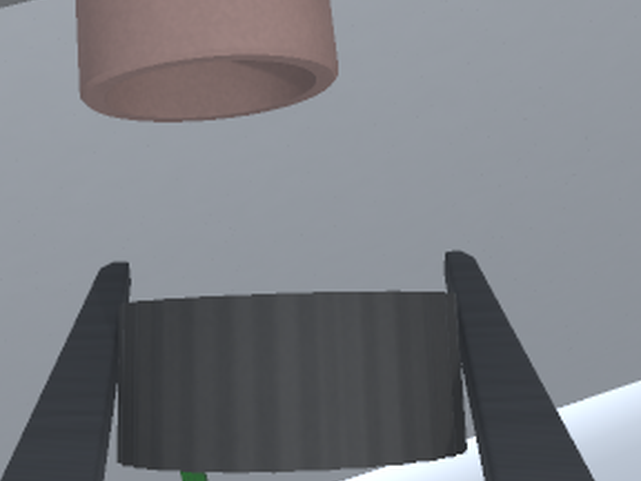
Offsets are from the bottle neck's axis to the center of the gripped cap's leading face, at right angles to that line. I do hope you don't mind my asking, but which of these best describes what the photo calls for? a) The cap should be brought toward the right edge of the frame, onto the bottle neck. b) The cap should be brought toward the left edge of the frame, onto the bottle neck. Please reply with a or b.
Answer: b
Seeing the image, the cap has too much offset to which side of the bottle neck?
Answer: The right
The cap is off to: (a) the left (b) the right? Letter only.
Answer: b
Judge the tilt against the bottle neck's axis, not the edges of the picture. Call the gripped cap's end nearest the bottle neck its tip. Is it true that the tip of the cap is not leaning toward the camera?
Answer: No
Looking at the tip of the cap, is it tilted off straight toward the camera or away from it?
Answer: Toward
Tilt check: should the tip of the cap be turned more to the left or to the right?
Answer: left
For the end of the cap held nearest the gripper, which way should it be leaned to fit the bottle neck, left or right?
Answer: right
